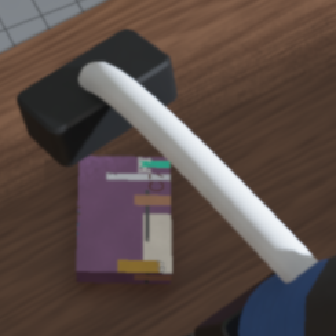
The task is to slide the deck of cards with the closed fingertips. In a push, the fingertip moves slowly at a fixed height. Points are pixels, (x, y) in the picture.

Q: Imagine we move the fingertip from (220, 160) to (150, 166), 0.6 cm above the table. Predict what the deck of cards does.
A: It slides, and turns counterclockwise by about 20° (seen from above).
